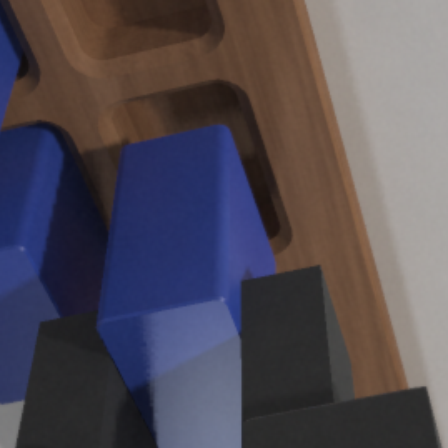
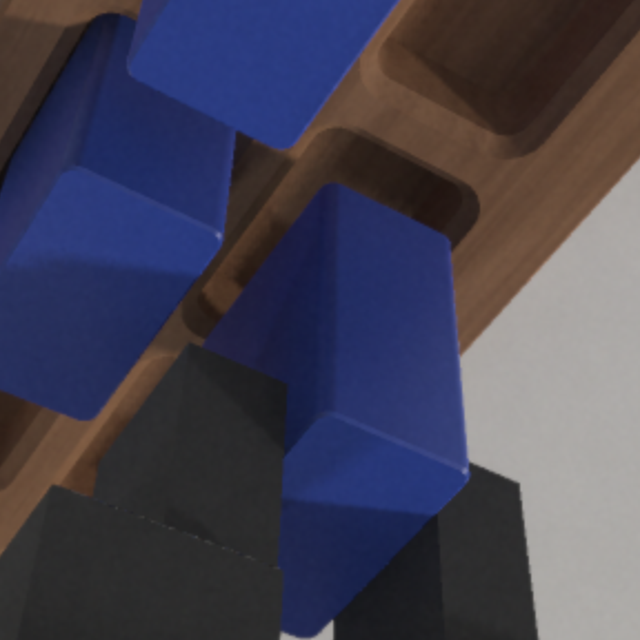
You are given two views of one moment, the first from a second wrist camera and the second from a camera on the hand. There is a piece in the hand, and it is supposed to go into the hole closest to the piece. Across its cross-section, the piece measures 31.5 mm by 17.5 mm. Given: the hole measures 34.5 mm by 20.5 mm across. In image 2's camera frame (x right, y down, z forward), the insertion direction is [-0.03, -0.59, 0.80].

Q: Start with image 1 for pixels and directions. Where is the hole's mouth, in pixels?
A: (199, 183)
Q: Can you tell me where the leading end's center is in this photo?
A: (201, 208)
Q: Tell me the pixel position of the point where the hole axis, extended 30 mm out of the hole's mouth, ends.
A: (194, 318)
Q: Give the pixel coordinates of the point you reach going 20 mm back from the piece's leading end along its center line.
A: (197, 298)
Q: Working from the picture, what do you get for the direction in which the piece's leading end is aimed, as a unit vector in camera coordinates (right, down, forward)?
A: [-0.03, -0.59, 0.80]
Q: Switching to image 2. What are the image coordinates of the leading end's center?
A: (322, 295)
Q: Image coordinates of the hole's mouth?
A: (326, 262)
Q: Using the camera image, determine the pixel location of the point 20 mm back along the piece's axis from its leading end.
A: (319, 415)
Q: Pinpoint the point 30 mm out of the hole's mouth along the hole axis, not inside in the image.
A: (322, 441)
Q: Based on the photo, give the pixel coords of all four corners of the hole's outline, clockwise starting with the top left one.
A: (327, 128), (474, 202), (326, 379), (187, 318)
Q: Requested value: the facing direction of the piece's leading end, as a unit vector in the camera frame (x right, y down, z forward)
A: [-0.03, -0.59, 0.80]
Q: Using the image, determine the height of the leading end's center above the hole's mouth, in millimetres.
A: 5
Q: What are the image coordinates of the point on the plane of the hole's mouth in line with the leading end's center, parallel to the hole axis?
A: (323, 267)
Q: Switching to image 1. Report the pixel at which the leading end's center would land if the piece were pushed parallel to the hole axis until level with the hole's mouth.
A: (201, 187)
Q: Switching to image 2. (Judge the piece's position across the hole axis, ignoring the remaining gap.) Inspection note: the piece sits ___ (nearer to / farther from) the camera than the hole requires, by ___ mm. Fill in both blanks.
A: Farther from, 1 mm
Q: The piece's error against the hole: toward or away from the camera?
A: Away
